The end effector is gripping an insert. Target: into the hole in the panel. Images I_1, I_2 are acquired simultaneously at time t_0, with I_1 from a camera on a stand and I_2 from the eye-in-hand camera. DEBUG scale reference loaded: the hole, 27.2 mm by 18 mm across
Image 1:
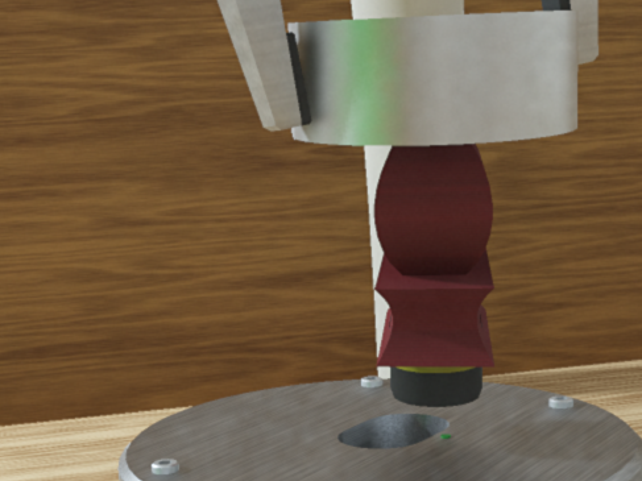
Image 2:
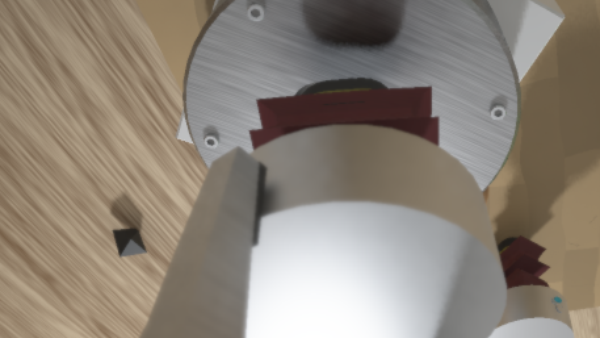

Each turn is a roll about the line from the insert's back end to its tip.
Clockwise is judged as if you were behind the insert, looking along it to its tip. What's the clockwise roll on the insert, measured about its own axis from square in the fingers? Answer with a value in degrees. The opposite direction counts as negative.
+31
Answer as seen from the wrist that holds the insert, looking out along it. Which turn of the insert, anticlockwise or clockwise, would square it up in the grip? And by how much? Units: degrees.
Anticlockwise, 31 degrees
